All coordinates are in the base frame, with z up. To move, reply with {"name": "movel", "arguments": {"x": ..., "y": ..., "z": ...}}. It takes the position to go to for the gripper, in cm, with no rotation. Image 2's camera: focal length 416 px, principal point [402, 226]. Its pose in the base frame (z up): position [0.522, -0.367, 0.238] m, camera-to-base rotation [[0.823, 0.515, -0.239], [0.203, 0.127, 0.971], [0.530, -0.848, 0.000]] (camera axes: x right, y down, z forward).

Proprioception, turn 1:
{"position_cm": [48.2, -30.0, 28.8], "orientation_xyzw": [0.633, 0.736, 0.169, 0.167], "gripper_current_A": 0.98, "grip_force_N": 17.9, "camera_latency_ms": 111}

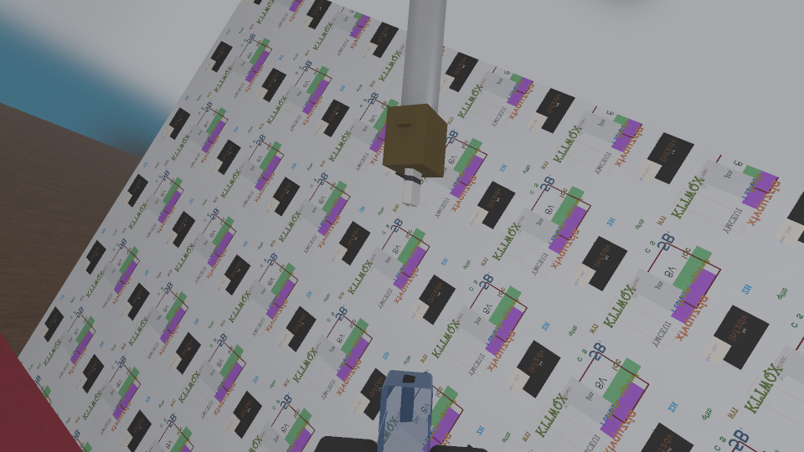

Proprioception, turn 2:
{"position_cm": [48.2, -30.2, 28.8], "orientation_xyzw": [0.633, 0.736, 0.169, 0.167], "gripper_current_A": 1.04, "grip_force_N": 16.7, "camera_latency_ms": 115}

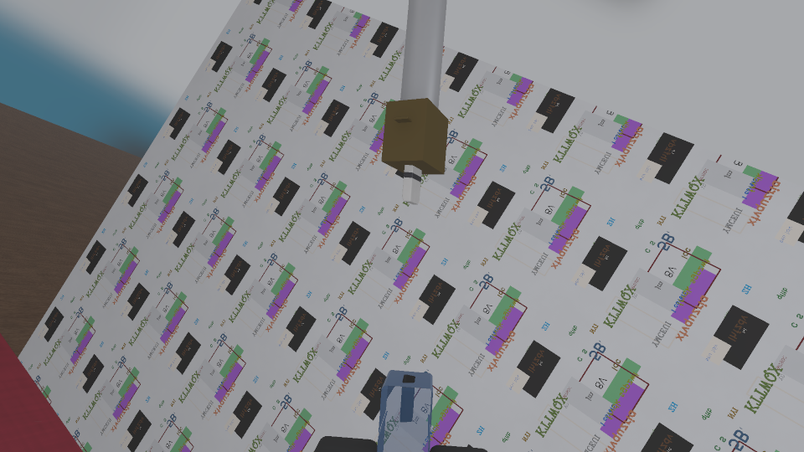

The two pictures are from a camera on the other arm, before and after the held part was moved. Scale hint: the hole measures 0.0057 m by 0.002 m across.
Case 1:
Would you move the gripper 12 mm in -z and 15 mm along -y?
{"name": "movel", "arguments": {"x": 48.2, "y": -31.7, "z": 27.6}}
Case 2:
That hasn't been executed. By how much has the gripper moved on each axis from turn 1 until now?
[0.0, -0.2, 0.0]
